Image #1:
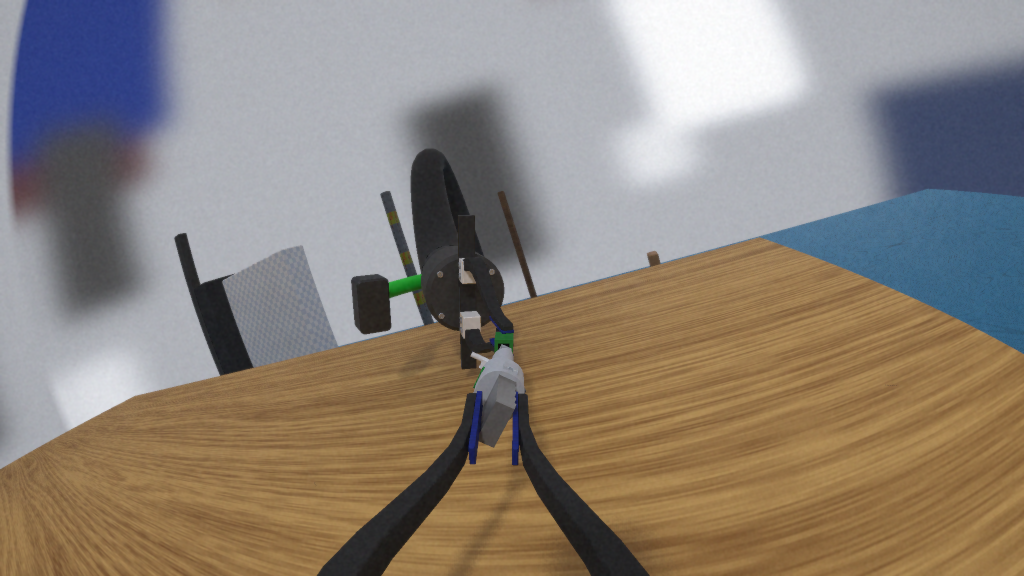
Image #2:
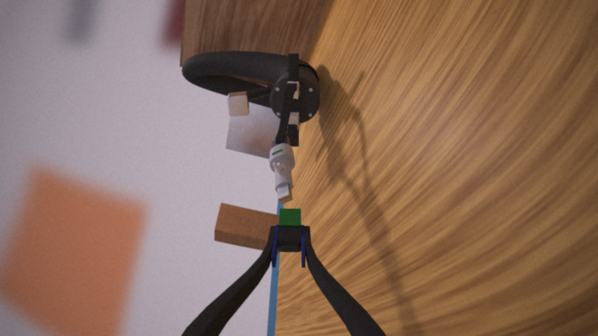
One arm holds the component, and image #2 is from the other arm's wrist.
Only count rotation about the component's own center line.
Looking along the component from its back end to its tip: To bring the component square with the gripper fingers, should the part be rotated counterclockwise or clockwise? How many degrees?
25 deg counterclockwise
